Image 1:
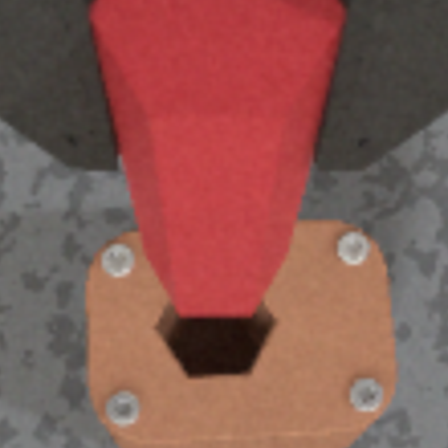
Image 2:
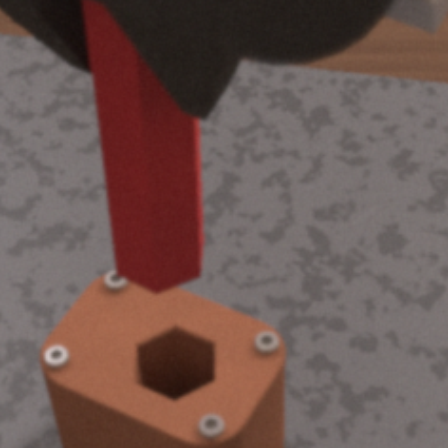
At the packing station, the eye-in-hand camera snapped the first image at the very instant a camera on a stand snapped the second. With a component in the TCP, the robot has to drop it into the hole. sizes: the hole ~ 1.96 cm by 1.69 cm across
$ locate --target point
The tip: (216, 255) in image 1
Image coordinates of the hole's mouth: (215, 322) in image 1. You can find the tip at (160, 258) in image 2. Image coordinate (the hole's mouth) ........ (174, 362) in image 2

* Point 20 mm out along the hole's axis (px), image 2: (168, 303)
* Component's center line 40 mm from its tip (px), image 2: (147, 89)
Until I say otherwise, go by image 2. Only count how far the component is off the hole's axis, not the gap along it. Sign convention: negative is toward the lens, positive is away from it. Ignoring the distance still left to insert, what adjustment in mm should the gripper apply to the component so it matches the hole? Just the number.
0.8
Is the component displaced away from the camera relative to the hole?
No
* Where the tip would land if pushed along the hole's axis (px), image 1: (215, 317)
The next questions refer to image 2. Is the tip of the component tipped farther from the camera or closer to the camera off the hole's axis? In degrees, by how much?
Closer, 1.6 degrees
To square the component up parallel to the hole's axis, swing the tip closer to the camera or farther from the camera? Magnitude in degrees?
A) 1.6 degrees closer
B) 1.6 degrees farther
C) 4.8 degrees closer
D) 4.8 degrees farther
B
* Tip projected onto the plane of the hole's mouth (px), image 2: (172, 365)
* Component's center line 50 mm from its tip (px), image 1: (216, 110)
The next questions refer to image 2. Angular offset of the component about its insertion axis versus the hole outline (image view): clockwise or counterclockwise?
clockwise
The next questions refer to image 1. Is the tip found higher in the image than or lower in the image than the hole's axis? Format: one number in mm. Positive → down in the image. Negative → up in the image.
-0.9
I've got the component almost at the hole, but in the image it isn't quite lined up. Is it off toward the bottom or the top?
top
